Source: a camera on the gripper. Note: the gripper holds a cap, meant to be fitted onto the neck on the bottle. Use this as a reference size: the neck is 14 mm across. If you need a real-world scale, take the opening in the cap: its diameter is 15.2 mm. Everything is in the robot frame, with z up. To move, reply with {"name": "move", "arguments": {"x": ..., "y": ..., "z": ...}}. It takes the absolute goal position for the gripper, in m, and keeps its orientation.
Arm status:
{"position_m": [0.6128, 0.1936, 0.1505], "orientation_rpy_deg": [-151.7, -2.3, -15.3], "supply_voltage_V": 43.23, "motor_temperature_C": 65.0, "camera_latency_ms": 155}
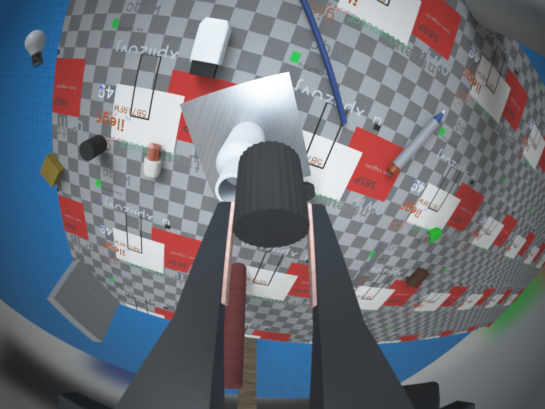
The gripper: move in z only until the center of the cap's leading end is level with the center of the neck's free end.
{"name": "move", "arguments": {"x": 0.6128, "y": 0.1936, "z": 0.1463}}
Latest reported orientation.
[-151.7, -2.3, -15.3]
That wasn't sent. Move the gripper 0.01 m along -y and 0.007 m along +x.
{"name": "move", "arguments": {"x": 0.6198, "y": 0.1836, "z": 0.1505}}
